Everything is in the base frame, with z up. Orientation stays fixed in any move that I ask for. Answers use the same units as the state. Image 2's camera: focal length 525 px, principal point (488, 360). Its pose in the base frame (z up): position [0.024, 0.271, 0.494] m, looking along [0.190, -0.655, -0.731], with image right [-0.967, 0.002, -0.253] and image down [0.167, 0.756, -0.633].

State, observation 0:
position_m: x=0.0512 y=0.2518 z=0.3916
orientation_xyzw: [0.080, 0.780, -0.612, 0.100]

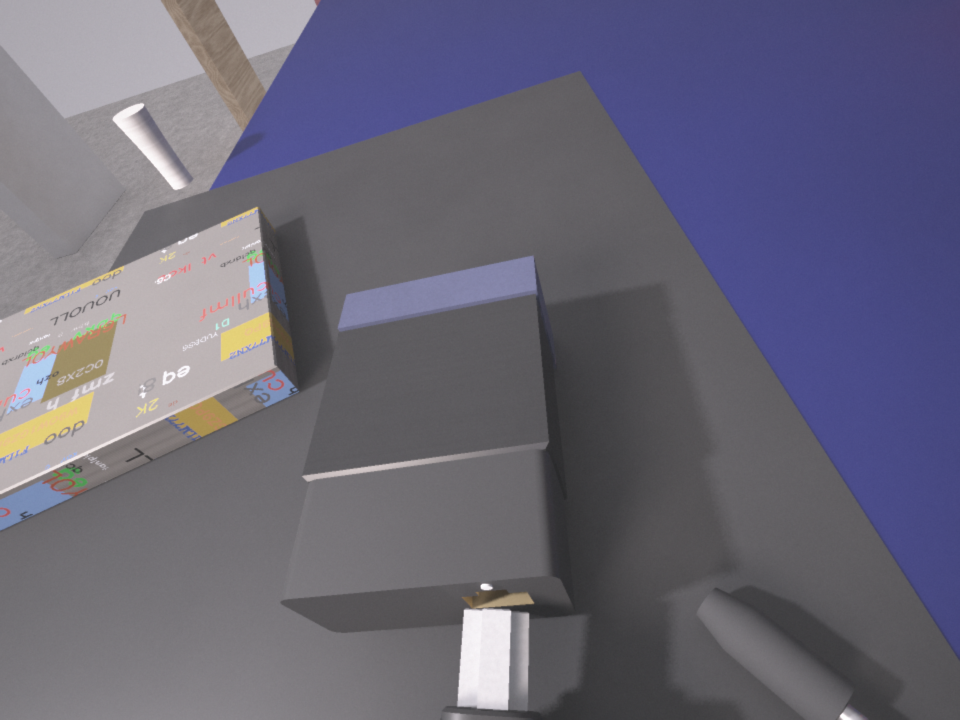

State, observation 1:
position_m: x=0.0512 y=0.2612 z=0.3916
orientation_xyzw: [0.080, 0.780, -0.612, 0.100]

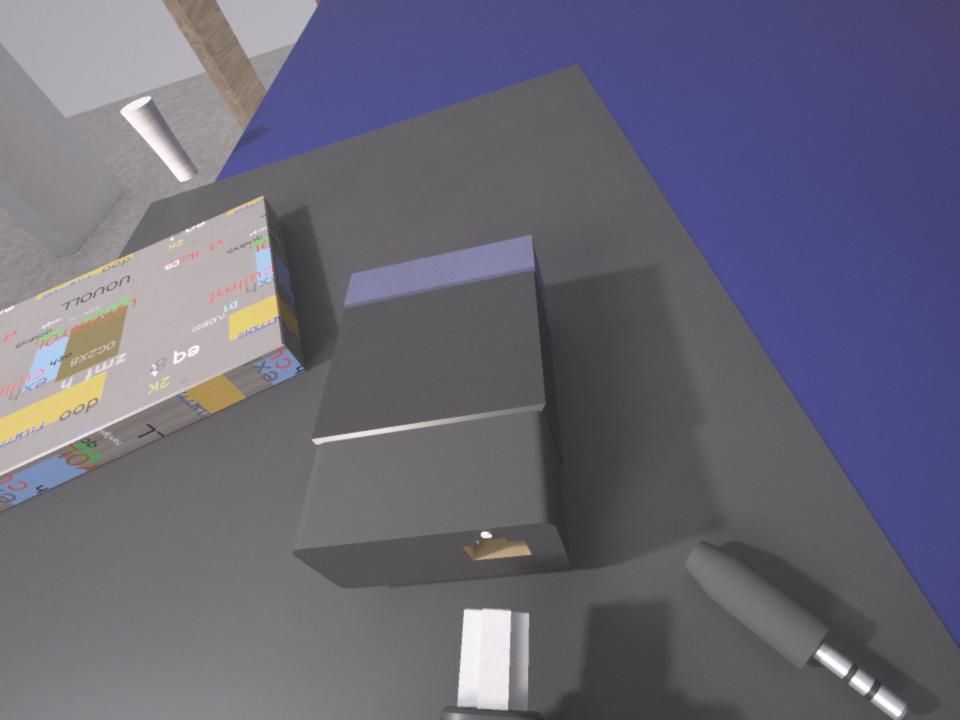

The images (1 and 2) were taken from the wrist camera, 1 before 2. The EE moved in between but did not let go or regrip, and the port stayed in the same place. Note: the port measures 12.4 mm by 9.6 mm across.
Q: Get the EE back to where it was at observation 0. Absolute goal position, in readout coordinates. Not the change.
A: x=0.0512 y=0.2518 z=0.3916

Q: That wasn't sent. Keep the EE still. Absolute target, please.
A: x=0.0512 y=0.2612 z=0.3916

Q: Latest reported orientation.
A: [0.080, 0.780, -0.612, 0.100]
